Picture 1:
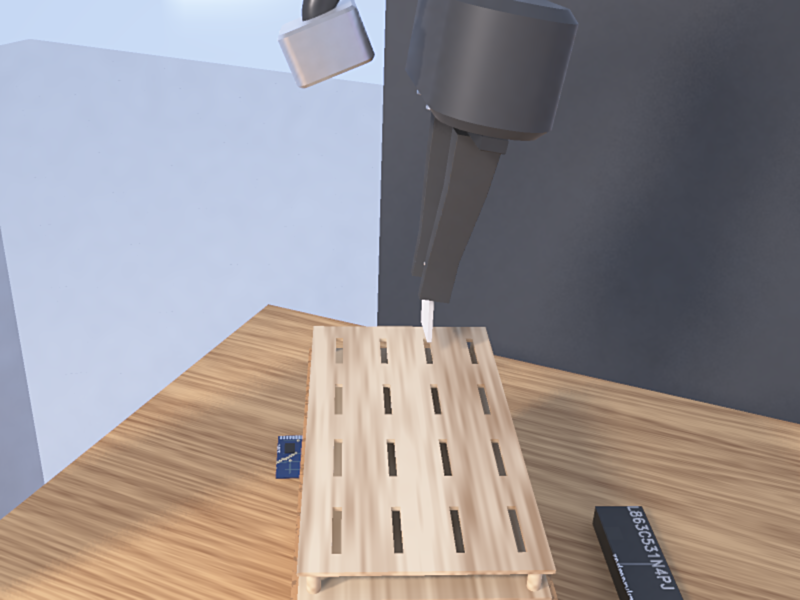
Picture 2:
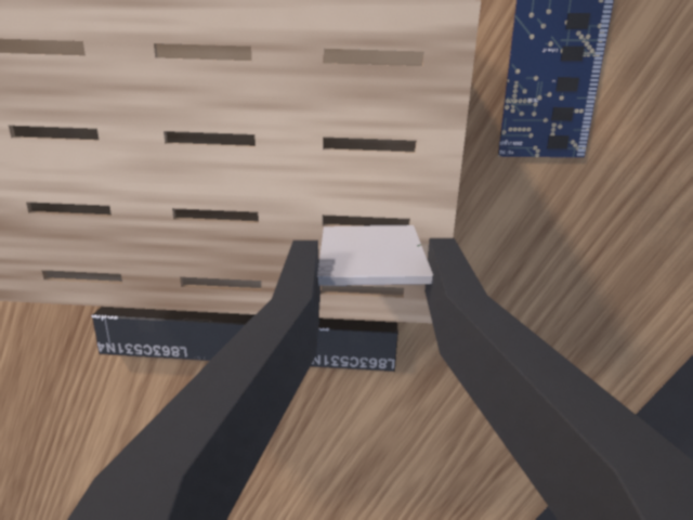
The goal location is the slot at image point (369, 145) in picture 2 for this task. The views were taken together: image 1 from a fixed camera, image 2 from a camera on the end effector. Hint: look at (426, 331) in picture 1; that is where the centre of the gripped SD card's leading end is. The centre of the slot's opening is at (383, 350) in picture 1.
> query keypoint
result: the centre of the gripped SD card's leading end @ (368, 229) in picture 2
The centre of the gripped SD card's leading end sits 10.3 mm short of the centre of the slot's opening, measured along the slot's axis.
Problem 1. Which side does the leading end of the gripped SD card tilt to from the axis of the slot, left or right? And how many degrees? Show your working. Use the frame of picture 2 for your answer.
Leading end at (368, 229)
30 mm back along its center line: (374, 276)
If it were straight, that would be at (366, 275)
The difference has a component of 7.8 px right
At about 4.72 px/mm, that's 7.8 / 4.72 = 1.7 mm
Its rear end leans asin(1.7 / 30) = 3° that way, so its leading end points left
So: 3° left
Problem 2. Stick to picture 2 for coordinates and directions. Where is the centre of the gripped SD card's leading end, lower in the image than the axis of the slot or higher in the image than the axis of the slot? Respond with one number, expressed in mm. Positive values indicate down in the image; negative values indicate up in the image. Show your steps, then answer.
Leading end at (368, 229), slot at (369, 145)
Gap along the axis ≈ 10.3 mm
Pushed straight in, it lands at (369, 217)
Its miss has a component of 72.7 px down in the image
Scale that way ≈ 3.52 px/mm
Offset = 72.7 / 3.52 = 20.7 mm
So: 20.7
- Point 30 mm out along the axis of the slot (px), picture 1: (385, 296)
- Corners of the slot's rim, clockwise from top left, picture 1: (379, 338), (386, 338), (388, 363), (381, 363)
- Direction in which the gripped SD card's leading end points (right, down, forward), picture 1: [-0.03, 0.92, 0.39]
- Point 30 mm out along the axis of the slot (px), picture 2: (367, 168)
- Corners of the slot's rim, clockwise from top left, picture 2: (322, 136), (416, 140), (415, 153), (322, 149)
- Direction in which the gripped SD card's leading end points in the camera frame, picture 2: [0.00, -0.39, 0.92]
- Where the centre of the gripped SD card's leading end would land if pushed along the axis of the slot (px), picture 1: (425, 349)
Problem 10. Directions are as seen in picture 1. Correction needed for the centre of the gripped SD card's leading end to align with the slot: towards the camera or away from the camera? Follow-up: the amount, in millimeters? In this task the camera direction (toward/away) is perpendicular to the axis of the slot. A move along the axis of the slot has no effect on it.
2.5 mm towards
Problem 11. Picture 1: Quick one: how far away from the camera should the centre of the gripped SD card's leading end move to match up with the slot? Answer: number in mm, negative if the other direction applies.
-2.5
